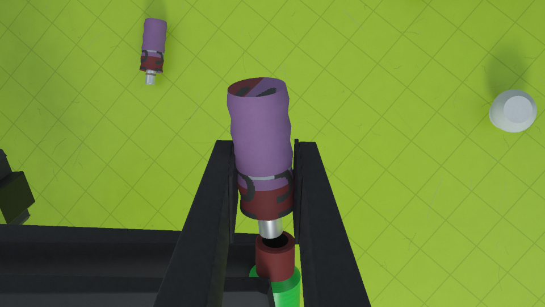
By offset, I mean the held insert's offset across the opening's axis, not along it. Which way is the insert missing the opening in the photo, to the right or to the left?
It's missing it to the left.
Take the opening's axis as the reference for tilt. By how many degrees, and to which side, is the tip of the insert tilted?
4.8° to the right
